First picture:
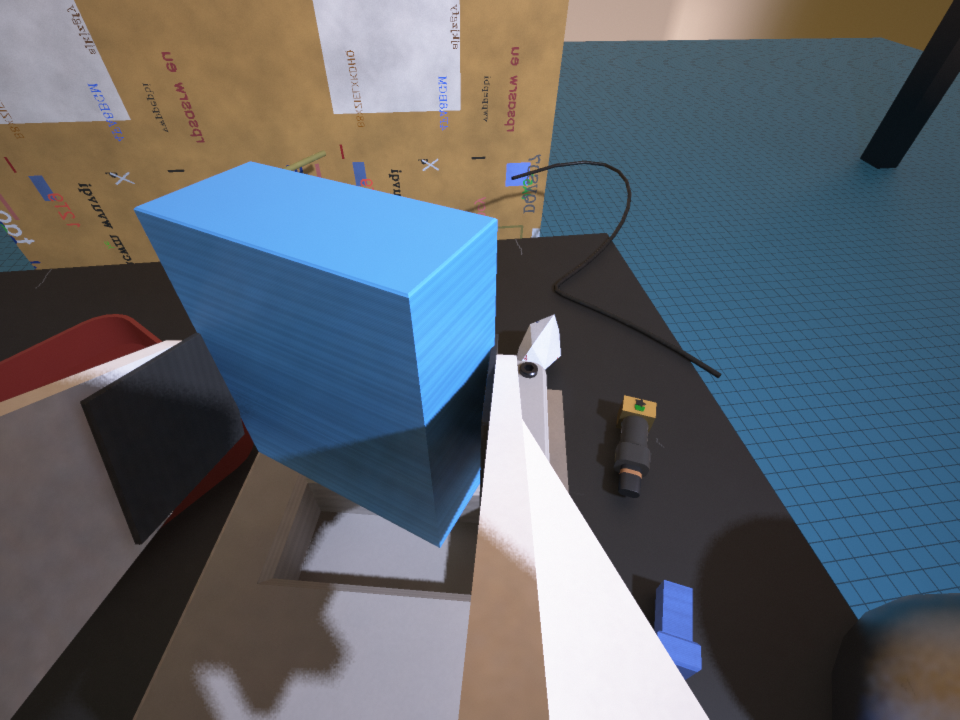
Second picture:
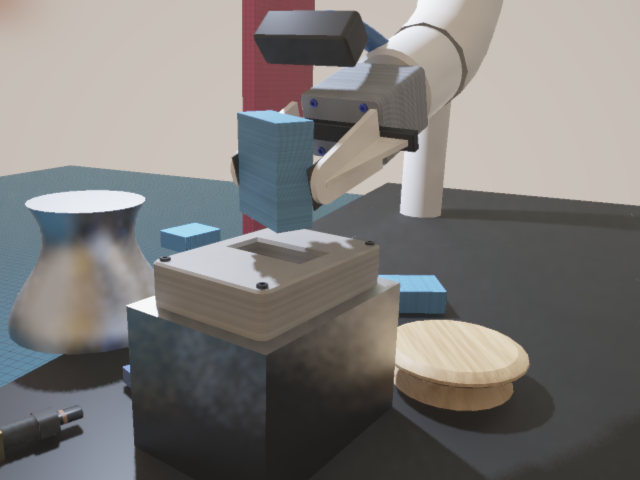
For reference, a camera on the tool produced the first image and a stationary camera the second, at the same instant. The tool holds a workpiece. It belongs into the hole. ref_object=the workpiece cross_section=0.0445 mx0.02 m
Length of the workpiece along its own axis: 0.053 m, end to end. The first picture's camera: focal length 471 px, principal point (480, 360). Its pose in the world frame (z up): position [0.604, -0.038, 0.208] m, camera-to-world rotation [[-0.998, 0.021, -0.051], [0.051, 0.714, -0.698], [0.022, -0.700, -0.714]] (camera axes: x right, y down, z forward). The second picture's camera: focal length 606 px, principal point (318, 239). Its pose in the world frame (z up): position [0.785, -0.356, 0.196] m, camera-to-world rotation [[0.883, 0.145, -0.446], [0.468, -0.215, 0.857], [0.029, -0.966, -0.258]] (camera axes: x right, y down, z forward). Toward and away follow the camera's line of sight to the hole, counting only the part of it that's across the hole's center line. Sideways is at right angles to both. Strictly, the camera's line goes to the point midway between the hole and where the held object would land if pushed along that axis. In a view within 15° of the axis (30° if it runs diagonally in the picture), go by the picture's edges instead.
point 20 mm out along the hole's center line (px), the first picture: (381, 485)
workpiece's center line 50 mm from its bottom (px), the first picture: (317, 236)
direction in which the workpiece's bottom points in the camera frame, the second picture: [-0.02, 0.95, 0.32]
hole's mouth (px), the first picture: (392, 531)
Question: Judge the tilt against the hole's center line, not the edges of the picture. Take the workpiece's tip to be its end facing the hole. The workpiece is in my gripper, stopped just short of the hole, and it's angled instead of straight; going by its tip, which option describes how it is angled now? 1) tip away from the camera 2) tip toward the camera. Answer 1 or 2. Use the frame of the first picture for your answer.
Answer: 2
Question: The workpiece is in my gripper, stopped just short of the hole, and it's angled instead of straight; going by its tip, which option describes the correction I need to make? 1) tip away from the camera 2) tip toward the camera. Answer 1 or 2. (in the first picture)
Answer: 1
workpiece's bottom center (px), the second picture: (274, 219)
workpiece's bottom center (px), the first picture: (373, 458)
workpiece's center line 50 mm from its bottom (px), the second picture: (273, 123)
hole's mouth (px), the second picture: (277, 249)
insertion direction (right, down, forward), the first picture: [-0.02, 0.70, 0.71]
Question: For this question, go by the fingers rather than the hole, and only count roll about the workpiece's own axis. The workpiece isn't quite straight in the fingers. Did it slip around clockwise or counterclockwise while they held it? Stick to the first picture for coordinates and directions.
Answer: It slipped around clockwise, 24 degrees.
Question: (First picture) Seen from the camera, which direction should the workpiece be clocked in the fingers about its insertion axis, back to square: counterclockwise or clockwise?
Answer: counterclockwise
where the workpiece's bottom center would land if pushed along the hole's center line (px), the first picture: (384, 502)
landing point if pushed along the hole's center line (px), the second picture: (274, 253)
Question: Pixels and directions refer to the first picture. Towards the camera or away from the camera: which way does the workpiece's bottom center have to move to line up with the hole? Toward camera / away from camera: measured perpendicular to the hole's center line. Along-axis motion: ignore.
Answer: towards
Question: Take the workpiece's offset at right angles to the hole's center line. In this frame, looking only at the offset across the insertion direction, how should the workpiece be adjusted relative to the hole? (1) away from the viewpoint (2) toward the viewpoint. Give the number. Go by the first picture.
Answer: 2
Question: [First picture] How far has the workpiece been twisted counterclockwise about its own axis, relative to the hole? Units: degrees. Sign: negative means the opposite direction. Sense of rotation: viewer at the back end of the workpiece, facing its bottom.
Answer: -24
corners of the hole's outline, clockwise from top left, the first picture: (305, 478), (499, 493), (495, 593), (269, 574)
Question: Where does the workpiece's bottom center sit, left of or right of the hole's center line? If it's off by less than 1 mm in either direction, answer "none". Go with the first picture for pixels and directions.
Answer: none
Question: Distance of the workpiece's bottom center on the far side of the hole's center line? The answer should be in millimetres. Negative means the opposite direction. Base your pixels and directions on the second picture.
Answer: -7
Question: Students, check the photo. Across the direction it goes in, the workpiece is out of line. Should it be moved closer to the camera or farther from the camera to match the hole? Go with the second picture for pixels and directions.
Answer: Farther
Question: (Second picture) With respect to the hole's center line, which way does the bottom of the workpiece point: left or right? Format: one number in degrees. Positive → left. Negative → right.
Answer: -1
